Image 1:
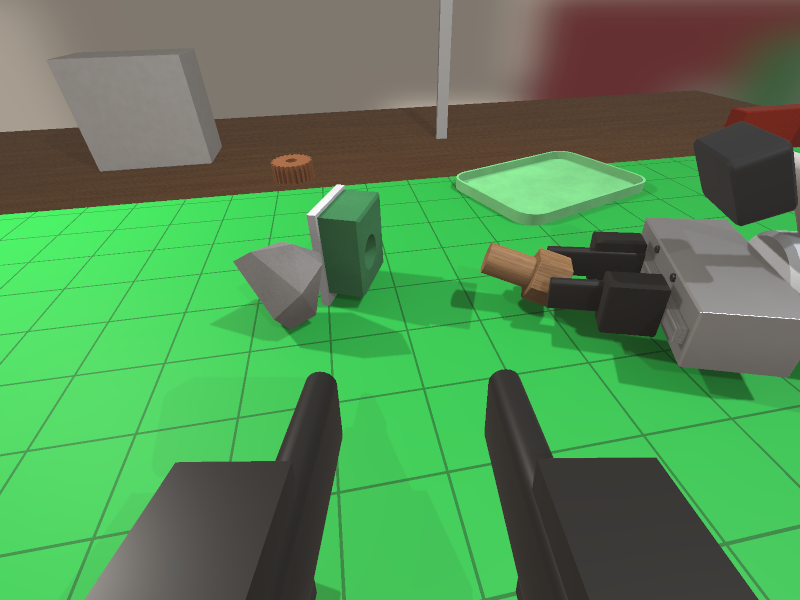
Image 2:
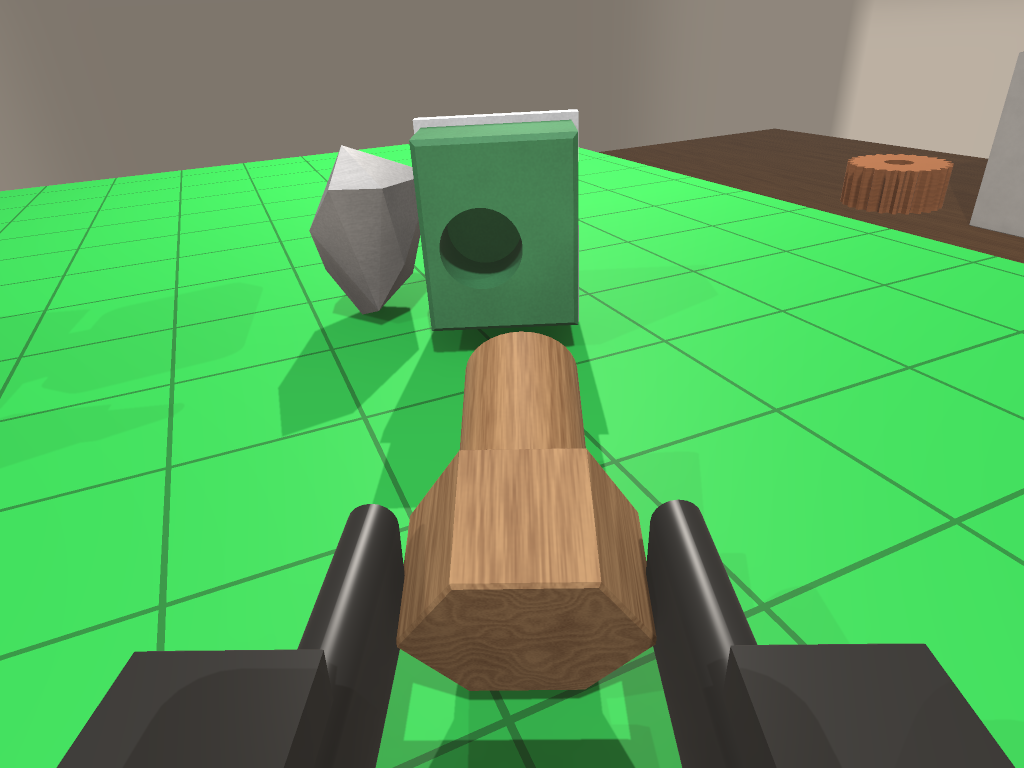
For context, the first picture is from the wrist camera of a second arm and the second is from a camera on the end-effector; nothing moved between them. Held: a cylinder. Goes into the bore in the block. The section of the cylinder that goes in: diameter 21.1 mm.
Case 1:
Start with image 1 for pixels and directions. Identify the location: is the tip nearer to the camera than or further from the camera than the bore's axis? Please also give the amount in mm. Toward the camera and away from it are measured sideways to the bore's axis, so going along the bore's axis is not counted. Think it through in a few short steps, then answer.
Image 1: tip at [486, 257], bore at [370, 252]
Image 2: tip at [521, 375], bore at [481, 249]
Let g be the gap along the axis, d the offset away from image 1's camera, and s the offset downward in image 1
s ≈ -4.8 mm
In image 1 it looks 76.2 mm out along the axis: 0.96 g + 0.3 d = 76.2
In image 2 it looks 11.1 mm across the axis (right is positive): 0.95 d - 0.32 s = 11.1
Solving: g = 76.2 mm, d = 10.1 mm
=> Further, 10.1 mm

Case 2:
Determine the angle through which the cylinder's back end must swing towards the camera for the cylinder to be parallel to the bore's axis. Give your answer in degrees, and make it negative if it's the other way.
8

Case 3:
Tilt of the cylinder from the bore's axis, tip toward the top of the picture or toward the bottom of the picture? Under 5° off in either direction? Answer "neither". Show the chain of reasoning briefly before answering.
Tip at [486, 257]
30 mm back along its center line: [529, 272]
If it were straight, that would be at [532, 262]
The difference has a component of 10.3 px toward the bottom of the picture
At about 1.54 px/mm, that's 10.3 / 1.54 = 6.7 mm
Its back end leans asin(6.7 / 30) = 13° that way, so its tip points toward the top of the picture
=> Up

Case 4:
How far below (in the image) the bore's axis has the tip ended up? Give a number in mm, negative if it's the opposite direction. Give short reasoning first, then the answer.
Tip at [486, 257], bore at [370, 252]
Gap along the axis ≈ 76.7 mm
Pushed straight in, it lands at [375, 245]
Its miss has a component of 7.0 px toward the top of the picture
Scale that way ≈ 1.46 px/mm
Offset = 7.0 / 1.46 = 4.8 mm
=> -4.8

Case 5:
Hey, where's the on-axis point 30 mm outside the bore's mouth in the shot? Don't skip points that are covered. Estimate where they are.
[413, 256]

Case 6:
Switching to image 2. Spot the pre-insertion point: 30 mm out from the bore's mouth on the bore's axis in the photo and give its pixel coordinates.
[475, 285]

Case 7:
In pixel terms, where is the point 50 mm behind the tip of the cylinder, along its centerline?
[525, 630]

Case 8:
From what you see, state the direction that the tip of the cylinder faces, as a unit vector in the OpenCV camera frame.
[0.00, -0.69, 0.72]

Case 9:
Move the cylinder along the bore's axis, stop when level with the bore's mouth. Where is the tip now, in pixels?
[519, 251]

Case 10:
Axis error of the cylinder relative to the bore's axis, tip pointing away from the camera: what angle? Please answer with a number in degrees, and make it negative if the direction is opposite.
-15

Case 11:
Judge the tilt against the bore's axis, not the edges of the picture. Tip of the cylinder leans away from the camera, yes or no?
No

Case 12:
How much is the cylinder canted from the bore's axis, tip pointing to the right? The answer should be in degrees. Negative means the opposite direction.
-1
